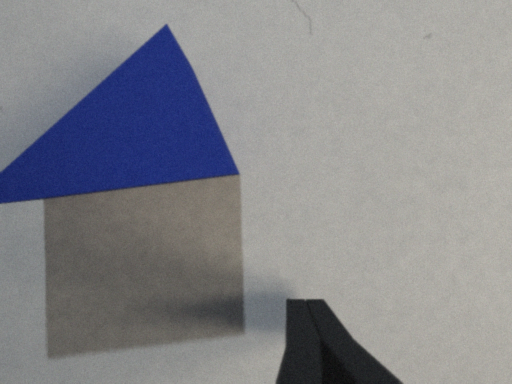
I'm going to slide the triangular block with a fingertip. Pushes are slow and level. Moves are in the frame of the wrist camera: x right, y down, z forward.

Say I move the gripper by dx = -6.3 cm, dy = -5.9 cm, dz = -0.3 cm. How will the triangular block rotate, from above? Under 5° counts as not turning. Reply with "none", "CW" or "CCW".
CW
